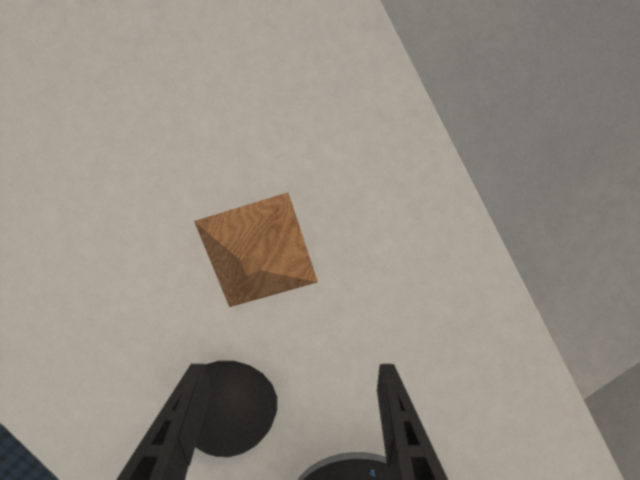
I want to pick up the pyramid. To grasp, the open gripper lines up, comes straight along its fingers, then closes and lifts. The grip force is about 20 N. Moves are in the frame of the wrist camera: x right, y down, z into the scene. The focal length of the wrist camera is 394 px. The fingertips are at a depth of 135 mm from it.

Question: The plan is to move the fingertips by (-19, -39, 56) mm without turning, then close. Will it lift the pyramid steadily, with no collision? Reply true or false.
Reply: false

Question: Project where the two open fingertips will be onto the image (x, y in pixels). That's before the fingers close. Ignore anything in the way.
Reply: (201, 256) and (321, 256)

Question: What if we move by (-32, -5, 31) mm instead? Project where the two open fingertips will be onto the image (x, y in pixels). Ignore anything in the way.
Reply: (153, 339) and (290, 339)

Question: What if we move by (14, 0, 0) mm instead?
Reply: (248, 377) and (418, 377)

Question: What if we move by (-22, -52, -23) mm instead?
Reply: (109, 221) and (313, 221)
